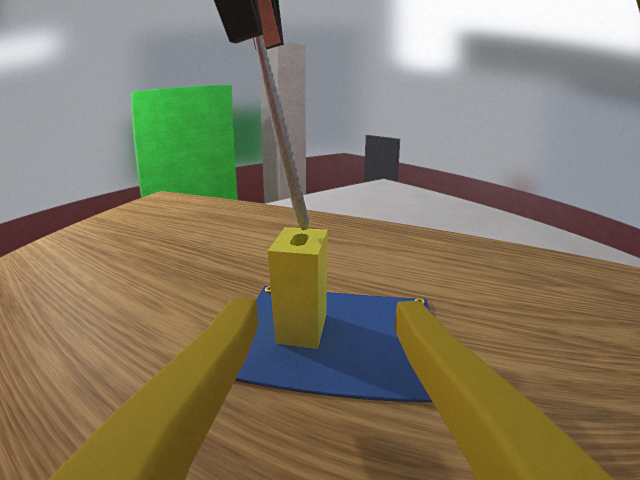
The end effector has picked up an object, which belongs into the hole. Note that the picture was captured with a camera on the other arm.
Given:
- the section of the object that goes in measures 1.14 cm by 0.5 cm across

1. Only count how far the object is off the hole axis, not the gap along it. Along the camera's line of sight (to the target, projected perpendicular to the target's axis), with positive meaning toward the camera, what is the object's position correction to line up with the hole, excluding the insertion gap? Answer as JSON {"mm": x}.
{"mm": 2.3}
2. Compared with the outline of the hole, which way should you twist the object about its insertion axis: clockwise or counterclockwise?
Twist it clockwise.
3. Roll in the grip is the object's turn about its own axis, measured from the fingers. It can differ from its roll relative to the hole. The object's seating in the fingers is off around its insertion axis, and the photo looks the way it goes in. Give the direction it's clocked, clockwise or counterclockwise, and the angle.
counterclockwise, 22°
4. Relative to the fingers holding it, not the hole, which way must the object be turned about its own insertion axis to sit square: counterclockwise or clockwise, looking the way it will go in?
Clockwise
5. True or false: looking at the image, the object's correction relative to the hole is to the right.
False
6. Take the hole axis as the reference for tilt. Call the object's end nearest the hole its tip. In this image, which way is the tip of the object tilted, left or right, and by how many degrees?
Right, 12 degrees
